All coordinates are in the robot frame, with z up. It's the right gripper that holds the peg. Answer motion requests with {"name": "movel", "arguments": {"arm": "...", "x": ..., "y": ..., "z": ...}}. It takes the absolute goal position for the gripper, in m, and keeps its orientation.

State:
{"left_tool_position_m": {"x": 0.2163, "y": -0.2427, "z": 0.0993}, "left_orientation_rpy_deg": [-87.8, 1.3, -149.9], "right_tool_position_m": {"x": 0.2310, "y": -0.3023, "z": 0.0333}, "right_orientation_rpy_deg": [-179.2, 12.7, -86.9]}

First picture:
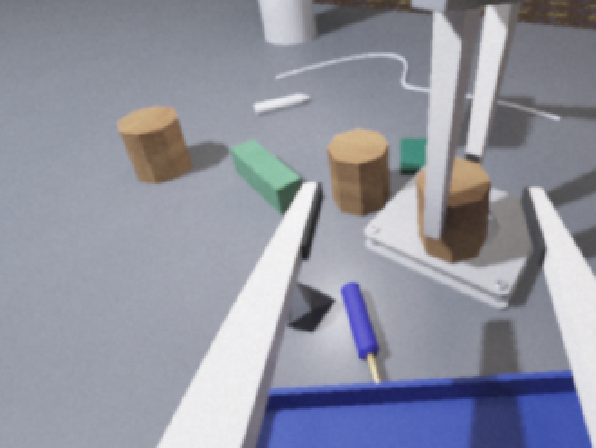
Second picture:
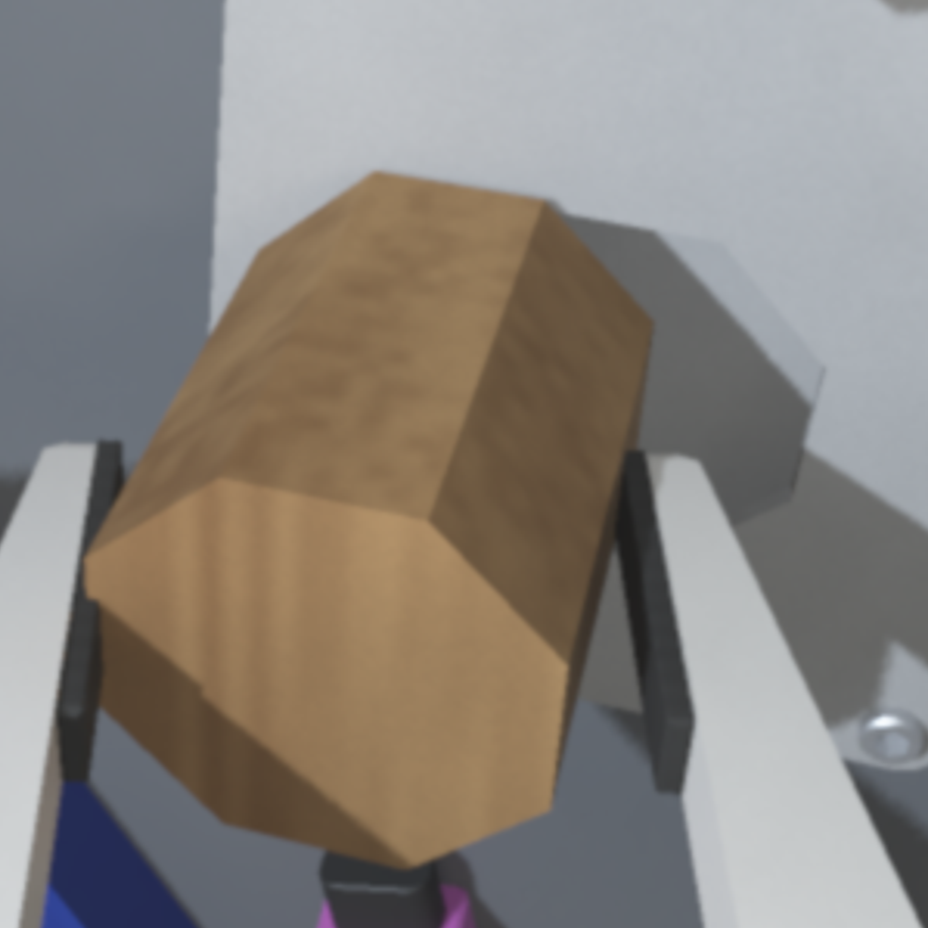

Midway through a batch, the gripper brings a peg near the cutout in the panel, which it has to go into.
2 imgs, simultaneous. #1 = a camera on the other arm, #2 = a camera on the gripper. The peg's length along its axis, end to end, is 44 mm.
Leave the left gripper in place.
{"name": "movel", "arguments": {"arm": "left", "x": 0.2163, "y": -0.2427, "z": 0.0993}}
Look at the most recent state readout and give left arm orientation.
[-87.8, 1.3, -149.9]
